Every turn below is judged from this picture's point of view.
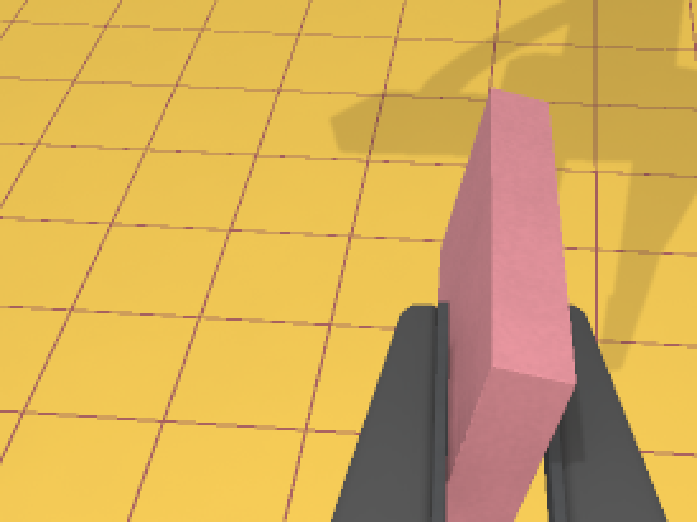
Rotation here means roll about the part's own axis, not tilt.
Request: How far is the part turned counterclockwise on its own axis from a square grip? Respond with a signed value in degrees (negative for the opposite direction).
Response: -15.4

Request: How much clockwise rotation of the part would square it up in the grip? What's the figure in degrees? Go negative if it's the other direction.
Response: -15.4

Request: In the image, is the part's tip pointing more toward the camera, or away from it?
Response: Away
